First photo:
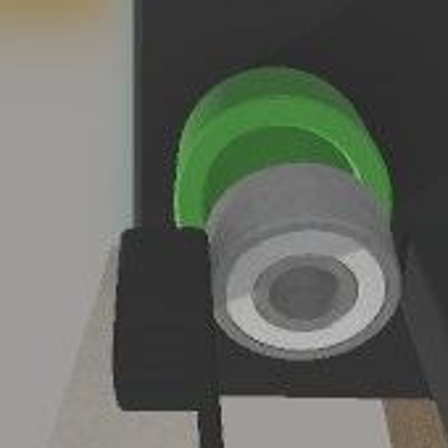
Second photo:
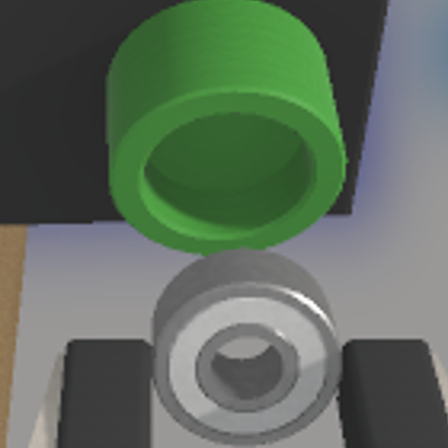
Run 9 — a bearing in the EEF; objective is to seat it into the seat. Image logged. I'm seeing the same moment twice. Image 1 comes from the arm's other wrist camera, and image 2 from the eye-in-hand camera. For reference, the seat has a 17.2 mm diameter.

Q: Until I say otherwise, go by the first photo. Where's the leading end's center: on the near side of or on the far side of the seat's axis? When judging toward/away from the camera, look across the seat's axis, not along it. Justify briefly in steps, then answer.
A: The first photo: leading end at (296, 234), seat at (283, 204)
The second photo: leading end at (241, 329), seat at (228, 179)
Let g be the gap along the axis, d the offset away from the first photo's camera, and s the offset to the right in the first photo
s ≈ 0.7 mm
In the first photo it looks 2.8 mm out along the axis: 0.35 g + 0.94 d - 0.01 s = 2.8
In the second photo it looks 14.1 mm out along the axis: 0.71 g - 0.7 d + 0.07 s = 14.1
Solving: g = 16.6 mm, d = -3.2 mm
=> near side
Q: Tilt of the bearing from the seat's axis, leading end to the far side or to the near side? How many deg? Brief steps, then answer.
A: If it were straight, the bearing would be seen about 22° from end-on
It's seen about 45° from end-on
Its rear end leans 45 - 22 = 23° to the far side, so its leading end points to the near side
=> near side, 23 degrees
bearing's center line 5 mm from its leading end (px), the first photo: (302, 276)
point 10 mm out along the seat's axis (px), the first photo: (290, 240)
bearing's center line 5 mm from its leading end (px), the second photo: (245, 357)
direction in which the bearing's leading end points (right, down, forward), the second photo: [-0.01, -0.42, 0.91]
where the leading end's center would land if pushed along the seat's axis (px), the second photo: (227, 202)
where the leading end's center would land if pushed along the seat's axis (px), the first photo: (282, 174)
